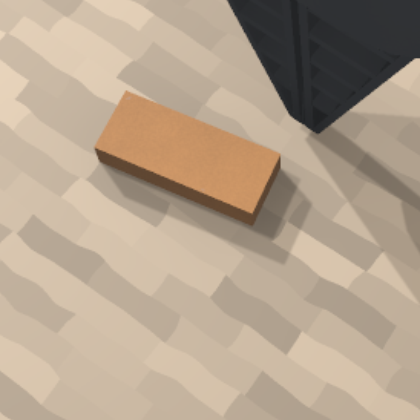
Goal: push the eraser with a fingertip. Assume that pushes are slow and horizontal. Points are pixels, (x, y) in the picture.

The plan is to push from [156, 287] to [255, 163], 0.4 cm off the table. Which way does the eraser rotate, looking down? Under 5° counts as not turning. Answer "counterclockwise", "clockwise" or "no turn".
counterclockwise

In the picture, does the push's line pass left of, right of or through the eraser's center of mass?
Right of it

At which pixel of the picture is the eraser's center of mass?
[188, 157]
